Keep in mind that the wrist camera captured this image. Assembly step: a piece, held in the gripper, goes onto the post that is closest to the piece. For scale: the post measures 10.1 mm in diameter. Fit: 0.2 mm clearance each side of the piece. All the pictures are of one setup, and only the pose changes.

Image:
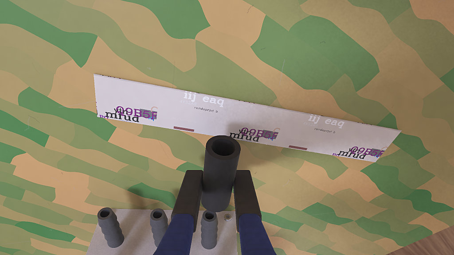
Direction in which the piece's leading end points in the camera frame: [-0.11, 0.76, 0.64]

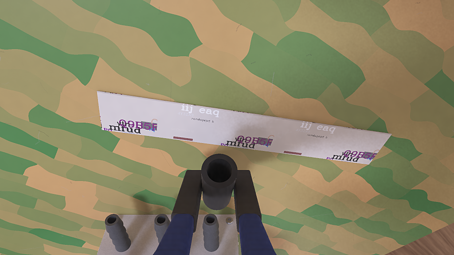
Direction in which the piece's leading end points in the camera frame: [-0.05, 0.49, 0.87]

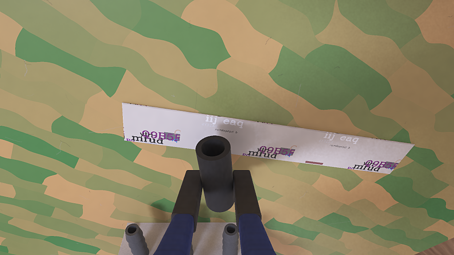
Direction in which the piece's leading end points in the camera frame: [0.07, 0.75, 0.66]

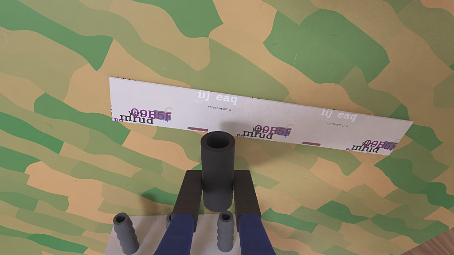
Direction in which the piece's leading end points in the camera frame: [-0.01, 0.82, 0.57]

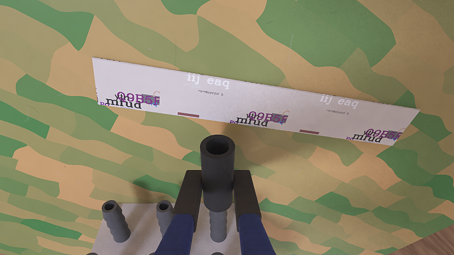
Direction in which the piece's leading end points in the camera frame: [-0.01, 0.77, 0.64]

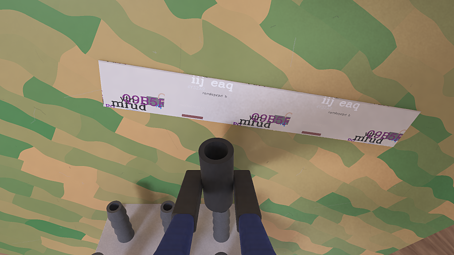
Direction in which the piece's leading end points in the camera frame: [0.01, 0.72, 0.69]
